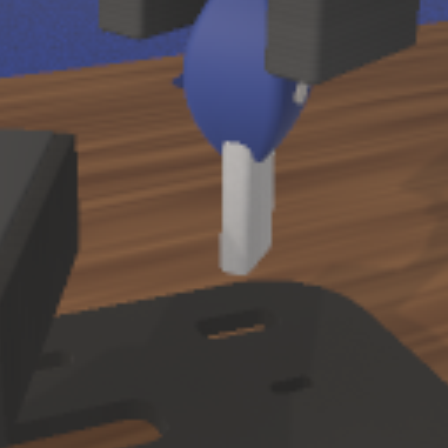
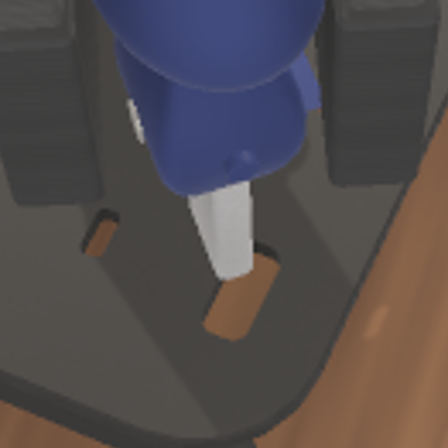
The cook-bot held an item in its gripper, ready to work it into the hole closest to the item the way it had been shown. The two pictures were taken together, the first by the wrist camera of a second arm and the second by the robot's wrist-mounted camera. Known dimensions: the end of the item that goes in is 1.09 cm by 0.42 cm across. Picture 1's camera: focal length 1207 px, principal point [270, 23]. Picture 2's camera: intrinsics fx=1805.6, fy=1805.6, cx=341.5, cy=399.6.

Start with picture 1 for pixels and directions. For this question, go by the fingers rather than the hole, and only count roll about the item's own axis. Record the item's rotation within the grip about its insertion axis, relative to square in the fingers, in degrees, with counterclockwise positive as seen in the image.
+15°

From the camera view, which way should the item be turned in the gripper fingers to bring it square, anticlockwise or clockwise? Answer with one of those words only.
clockwise

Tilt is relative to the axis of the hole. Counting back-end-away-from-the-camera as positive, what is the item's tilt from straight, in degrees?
-2 degrees

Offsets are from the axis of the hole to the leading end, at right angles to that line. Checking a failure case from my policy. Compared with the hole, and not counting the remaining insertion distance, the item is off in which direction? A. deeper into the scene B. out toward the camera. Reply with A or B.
B

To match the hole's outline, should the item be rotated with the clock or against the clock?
with

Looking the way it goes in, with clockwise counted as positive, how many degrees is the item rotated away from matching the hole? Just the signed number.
-44

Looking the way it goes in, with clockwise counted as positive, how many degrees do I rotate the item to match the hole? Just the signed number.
+44

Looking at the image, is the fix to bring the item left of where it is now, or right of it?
The fix is to bring it left.

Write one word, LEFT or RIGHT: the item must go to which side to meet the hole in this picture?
LEFT
